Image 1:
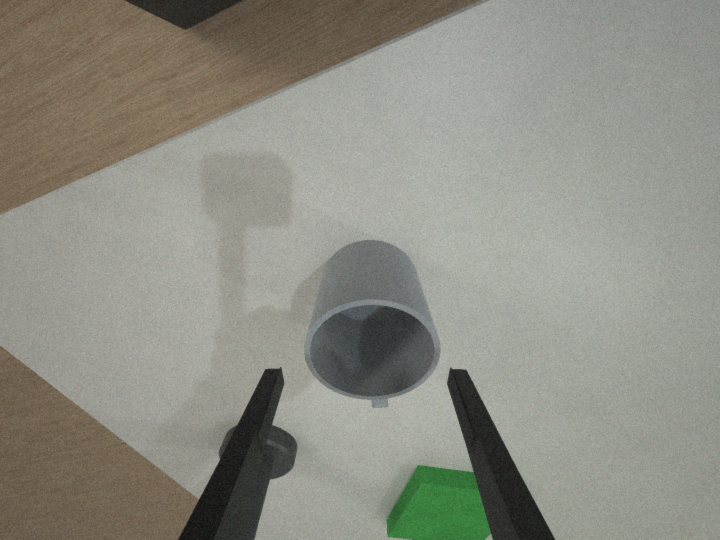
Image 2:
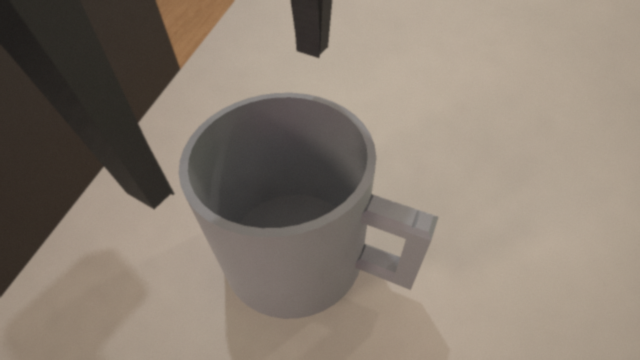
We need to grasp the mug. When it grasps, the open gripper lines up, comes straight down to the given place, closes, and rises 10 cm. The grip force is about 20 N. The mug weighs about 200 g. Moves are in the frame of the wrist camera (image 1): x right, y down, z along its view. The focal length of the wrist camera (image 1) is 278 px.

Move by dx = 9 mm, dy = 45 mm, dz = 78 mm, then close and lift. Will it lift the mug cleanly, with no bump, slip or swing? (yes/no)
yes

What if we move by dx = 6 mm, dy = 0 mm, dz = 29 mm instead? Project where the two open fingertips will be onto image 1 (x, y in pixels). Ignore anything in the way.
(306, 357) and (443, 357)

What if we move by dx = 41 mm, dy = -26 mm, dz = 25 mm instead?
(362, 315) and (503, 315)

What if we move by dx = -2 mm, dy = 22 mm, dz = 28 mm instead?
(292, 394) and (430, 394)

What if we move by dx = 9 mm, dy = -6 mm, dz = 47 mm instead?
(315, 340) and (439, 340)
